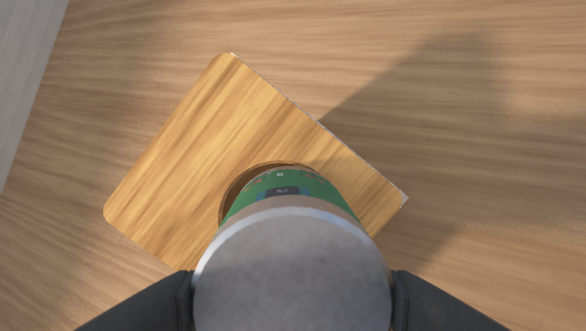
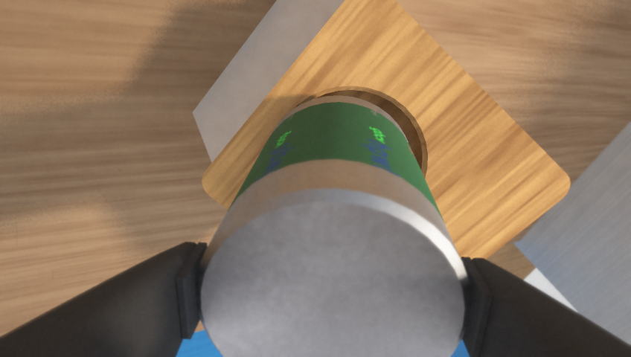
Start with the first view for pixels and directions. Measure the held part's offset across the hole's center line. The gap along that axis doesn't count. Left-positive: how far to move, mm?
5.1 mm
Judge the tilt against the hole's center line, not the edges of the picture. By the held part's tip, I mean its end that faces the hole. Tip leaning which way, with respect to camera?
Away from the camera.
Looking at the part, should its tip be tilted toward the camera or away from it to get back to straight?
toward
